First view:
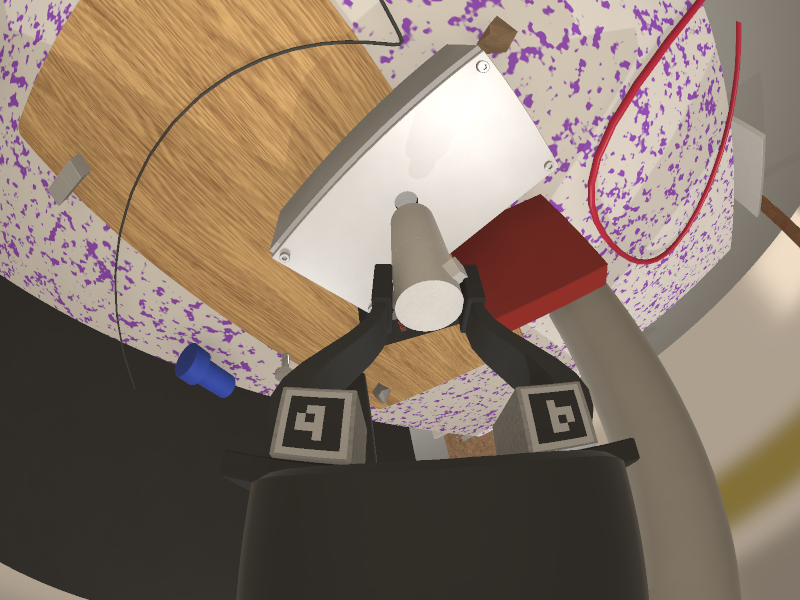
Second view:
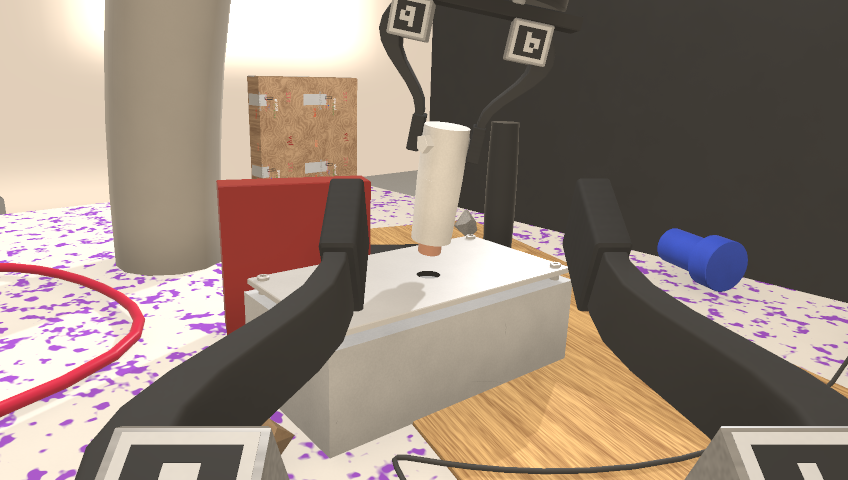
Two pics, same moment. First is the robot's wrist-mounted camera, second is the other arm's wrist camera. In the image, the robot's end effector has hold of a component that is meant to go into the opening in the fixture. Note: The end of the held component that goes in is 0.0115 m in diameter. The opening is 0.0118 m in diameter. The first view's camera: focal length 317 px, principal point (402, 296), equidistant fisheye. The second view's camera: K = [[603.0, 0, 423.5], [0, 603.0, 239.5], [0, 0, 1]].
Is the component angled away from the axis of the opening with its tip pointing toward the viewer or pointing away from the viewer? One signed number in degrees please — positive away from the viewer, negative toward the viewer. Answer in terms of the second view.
4
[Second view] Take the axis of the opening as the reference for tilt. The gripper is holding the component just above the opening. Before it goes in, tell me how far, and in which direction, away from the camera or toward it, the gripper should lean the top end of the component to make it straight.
4 degrees, away from the camera
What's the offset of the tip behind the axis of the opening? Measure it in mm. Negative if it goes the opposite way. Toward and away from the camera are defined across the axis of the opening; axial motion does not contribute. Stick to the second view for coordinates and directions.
1.6
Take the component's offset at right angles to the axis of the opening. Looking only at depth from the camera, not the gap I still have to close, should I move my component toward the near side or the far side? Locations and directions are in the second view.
Toward the near side.
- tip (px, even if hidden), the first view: (411, 215)
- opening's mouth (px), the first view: (406, 201)
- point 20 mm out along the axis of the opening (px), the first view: (414, 222)
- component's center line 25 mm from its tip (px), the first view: (416, 243)
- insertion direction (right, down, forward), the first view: [-0.17, -0.69, 0.70]
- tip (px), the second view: (429, 252)
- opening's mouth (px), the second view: (428, 274)
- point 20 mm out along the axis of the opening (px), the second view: (429, 235)
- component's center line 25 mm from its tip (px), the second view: (436, 203)
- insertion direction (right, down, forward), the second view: [-0.03, 0.96, 0.27]
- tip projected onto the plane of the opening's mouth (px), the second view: (428, 273)
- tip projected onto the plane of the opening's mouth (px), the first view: (406, 204)
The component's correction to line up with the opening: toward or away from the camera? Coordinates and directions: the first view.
Toward
